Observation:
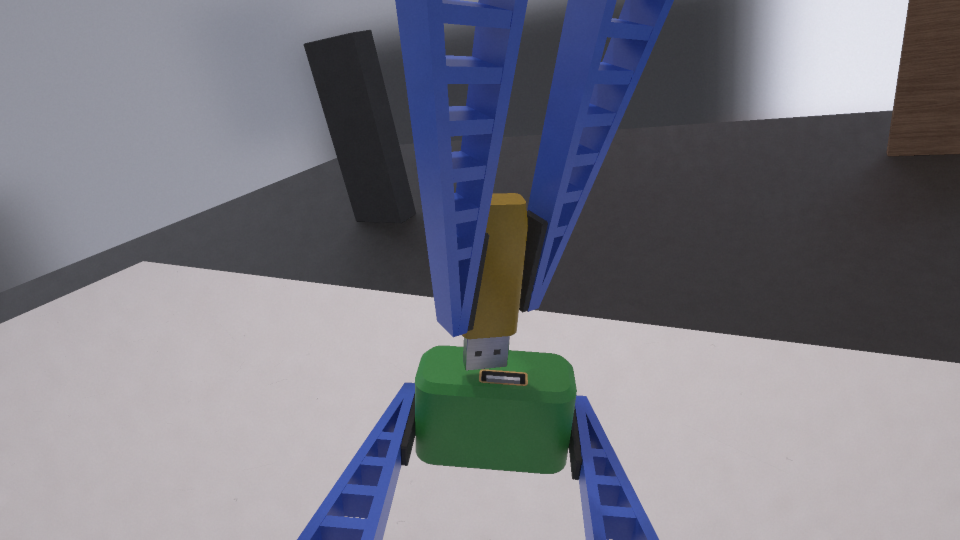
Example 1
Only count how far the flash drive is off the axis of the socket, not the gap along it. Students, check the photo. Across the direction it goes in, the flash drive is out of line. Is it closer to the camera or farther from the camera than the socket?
Farther
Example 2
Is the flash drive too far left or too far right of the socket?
left
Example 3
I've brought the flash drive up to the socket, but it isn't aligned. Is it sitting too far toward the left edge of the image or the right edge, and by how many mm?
The left edge, 5 mm
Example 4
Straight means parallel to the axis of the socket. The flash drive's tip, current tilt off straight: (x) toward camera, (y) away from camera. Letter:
y
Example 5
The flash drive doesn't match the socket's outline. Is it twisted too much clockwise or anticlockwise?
anticlockwise
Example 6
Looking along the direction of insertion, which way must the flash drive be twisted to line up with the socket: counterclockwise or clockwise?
clockwise
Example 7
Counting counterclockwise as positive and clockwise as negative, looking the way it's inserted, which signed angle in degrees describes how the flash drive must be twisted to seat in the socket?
-16°
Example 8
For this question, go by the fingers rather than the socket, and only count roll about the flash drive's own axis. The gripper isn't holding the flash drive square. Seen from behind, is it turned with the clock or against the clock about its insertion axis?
It's turned with the clock.
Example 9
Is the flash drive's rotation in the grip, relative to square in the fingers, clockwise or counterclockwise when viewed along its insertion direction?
Clockwise
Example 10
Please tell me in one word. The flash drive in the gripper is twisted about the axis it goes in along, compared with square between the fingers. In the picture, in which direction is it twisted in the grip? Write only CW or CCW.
CW
